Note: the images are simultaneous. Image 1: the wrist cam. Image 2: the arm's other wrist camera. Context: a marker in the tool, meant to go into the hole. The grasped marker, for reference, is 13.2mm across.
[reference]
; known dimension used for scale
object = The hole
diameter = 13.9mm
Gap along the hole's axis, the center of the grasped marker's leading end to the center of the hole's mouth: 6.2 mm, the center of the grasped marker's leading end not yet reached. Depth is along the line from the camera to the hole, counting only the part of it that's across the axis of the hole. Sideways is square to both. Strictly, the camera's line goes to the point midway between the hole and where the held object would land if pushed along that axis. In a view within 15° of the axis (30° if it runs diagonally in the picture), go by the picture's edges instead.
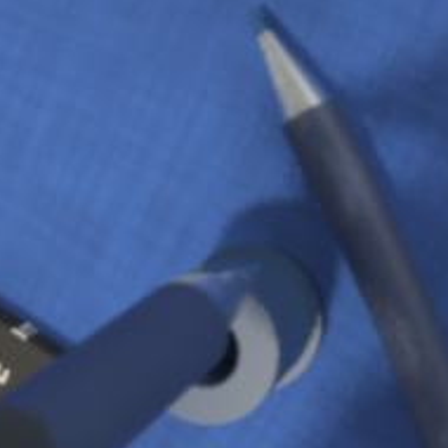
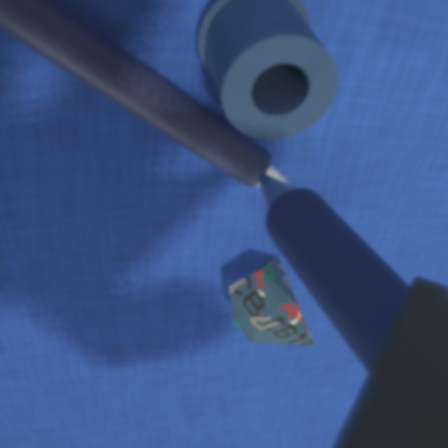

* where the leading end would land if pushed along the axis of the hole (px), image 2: (255, 159)
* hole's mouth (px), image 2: (280, 90)
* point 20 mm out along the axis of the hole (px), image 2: (304, 137)
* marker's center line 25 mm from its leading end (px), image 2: (297, 219)
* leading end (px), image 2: (260, 174)
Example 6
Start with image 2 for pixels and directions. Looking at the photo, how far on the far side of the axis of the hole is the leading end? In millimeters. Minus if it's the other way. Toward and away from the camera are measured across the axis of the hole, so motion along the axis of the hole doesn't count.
+15.7
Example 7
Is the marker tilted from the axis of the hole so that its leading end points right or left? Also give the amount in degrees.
9° left
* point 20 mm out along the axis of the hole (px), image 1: (160, 378)
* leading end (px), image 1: (257, 267)
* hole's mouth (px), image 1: (202, 350)
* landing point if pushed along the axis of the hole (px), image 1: (266, 262)
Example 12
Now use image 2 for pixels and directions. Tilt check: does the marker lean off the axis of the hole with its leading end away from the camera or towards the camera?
away
